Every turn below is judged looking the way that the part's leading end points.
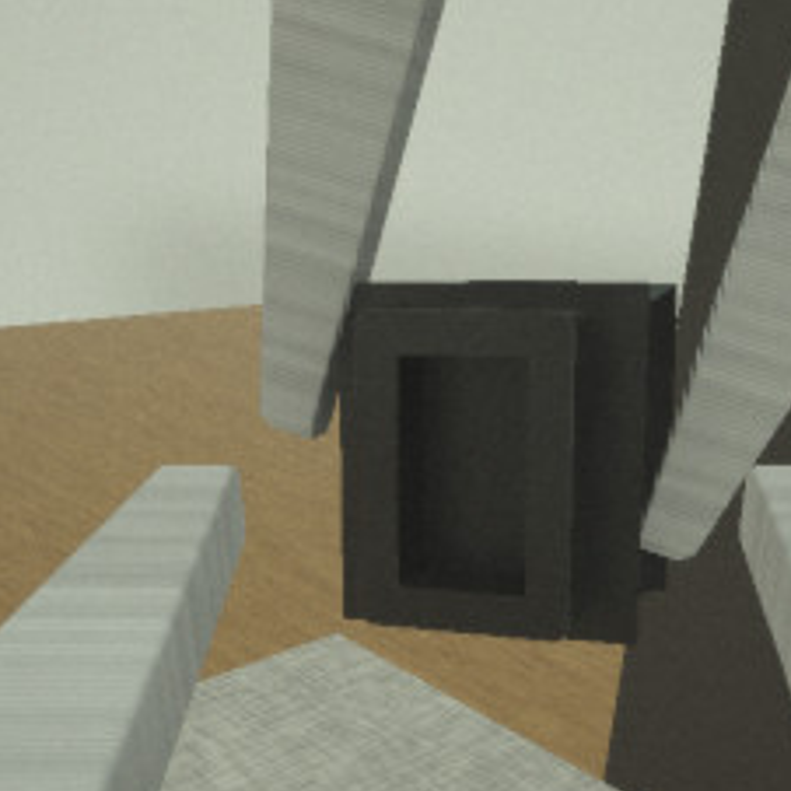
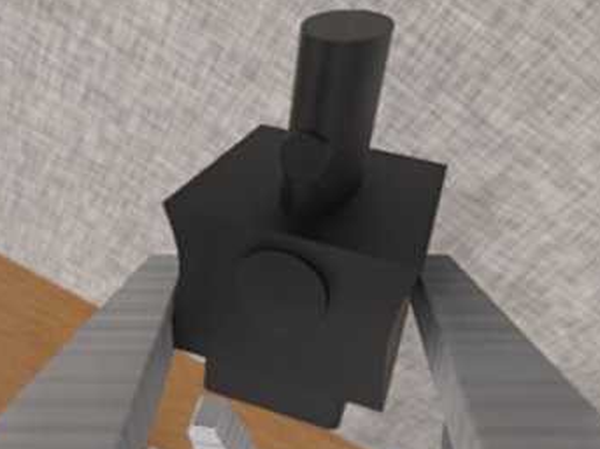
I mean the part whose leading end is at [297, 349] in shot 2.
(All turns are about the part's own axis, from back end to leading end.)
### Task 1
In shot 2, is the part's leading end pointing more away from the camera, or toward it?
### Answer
Away
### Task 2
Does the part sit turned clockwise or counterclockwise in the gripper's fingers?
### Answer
Clockwise
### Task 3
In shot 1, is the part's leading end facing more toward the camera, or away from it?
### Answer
Toward
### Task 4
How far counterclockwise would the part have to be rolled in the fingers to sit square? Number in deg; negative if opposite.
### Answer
+17
